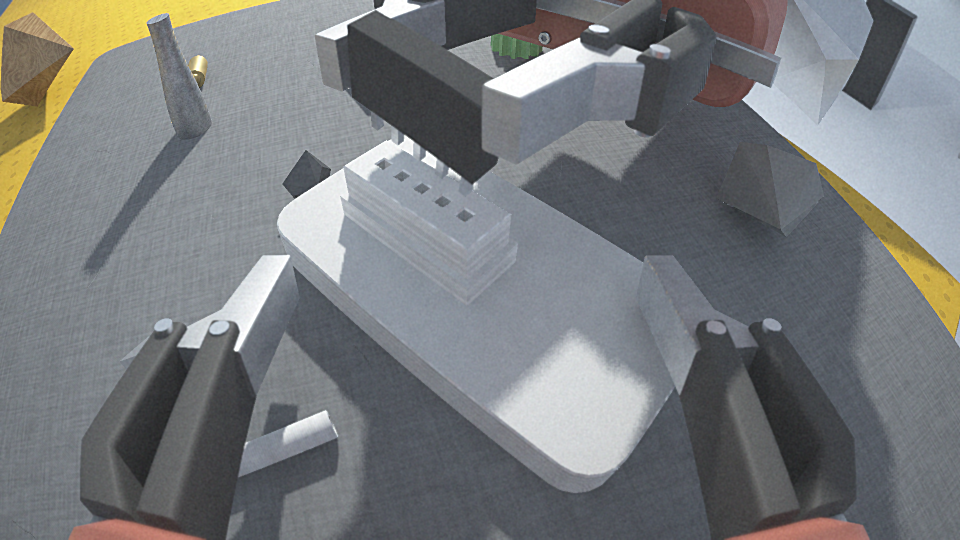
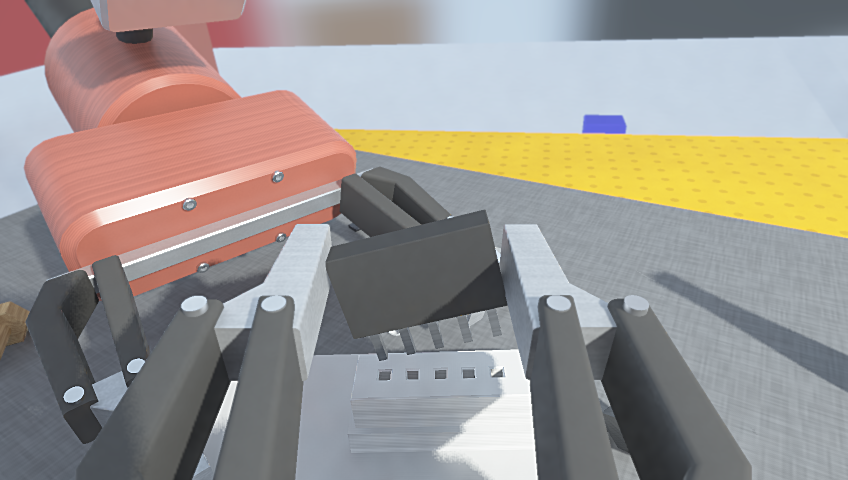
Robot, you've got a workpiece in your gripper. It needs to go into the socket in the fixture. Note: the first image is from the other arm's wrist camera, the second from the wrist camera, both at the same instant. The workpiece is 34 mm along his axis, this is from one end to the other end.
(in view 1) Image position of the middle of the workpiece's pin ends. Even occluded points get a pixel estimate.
(419, 156)
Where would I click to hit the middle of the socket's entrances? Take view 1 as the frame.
(421, 187)
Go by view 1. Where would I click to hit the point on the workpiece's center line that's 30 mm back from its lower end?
(424, 68)
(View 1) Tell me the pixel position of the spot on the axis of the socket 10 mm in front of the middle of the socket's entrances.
(419, 158)
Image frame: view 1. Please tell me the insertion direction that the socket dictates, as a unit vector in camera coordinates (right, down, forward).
[-0.03, 0.63, 0.77]
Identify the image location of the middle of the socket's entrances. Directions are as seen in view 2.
(440, 373)
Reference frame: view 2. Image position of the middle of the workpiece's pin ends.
(439, 345)
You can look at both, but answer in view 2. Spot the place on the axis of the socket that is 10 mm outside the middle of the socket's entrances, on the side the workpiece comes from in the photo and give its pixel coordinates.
(439, 347)
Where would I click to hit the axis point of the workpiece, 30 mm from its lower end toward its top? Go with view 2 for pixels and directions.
(410, 250)
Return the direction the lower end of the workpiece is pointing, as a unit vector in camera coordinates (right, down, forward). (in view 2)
[0.26, 0.87, 0.41]
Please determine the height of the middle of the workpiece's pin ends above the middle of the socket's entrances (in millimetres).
10.5 mm
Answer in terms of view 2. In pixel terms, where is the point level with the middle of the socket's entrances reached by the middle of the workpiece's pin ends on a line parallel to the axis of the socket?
(441, 373)
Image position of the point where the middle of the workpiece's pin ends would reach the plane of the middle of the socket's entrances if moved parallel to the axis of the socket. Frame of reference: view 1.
(421, 186)
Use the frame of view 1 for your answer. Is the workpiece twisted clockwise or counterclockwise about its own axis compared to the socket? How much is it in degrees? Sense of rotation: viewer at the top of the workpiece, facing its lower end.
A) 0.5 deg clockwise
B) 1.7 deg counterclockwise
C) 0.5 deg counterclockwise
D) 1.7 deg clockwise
B
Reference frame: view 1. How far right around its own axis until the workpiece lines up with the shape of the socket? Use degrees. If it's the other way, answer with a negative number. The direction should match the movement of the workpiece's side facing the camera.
-1.7
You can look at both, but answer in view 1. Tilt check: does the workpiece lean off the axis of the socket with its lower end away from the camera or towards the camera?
Away
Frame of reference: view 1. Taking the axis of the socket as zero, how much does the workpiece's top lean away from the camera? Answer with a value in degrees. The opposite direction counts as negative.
-12.3
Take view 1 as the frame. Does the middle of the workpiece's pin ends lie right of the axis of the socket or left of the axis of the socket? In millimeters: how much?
Left, 0.1 mm
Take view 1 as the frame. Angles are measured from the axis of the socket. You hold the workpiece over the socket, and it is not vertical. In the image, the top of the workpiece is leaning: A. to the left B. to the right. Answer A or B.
B
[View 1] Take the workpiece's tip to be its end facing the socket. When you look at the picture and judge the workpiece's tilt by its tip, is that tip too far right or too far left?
The tip is too far left.
